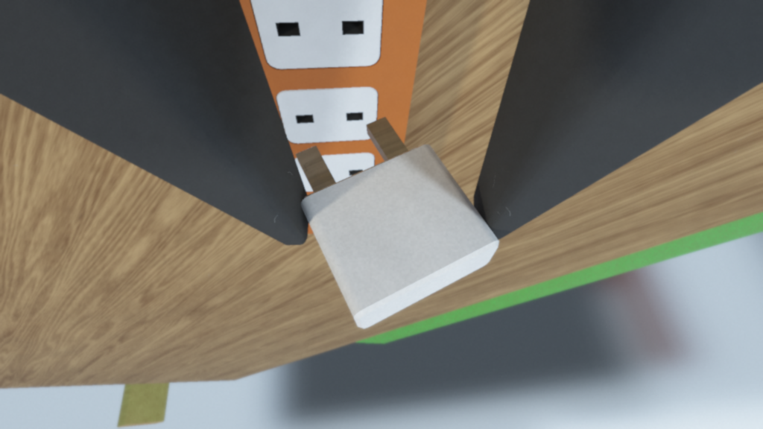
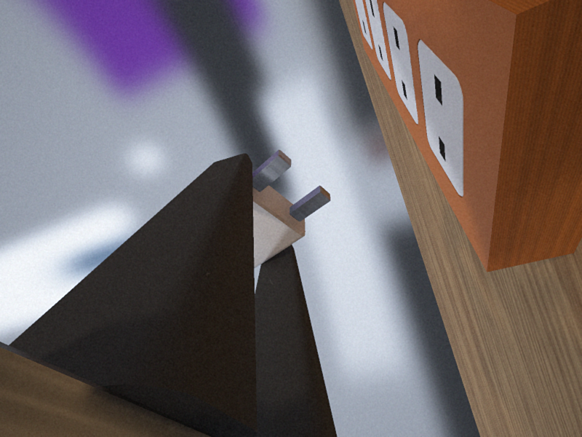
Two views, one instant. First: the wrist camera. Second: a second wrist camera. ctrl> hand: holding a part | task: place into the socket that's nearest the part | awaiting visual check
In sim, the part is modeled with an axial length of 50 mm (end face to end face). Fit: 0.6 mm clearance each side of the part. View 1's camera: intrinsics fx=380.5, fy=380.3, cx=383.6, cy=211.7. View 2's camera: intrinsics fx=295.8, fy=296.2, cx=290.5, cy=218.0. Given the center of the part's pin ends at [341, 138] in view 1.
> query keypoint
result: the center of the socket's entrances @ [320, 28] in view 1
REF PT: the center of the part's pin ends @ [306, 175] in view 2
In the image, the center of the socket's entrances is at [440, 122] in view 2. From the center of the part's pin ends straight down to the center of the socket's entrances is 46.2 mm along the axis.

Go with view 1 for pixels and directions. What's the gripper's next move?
Swing the part's rear end 21 degrees to the left, pivoting on its tip. Turn it 5 degrees clockwise, as seen from its rear end. Shift the part 4.1 mm to the left and 2.2 mm toward the viewer. Then push it straight in.
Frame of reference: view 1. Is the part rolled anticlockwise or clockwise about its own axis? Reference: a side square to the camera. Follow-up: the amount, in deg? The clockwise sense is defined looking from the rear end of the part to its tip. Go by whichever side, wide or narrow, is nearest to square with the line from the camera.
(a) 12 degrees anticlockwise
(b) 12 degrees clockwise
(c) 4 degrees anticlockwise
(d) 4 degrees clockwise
b
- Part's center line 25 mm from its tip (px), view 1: [380, 204]
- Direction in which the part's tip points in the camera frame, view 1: [-0.46, -0.78, 0.42]
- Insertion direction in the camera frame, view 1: [-0.11, -0.88, 0.47]
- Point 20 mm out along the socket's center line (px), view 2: [376, 145]
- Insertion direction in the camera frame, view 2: [0.92, -0.29, -0.28]
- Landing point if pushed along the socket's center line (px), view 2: [438, 128]
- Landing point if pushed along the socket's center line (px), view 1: [333, 34]
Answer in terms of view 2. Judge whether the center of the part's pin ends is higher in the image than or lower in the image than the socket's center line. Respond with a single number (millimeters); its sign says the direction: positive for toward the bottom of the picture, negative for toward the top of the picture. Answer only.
1.8
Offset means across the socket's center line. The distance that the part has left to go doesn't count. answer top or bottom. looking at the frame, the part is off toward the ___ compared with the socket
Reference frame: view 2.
bottom
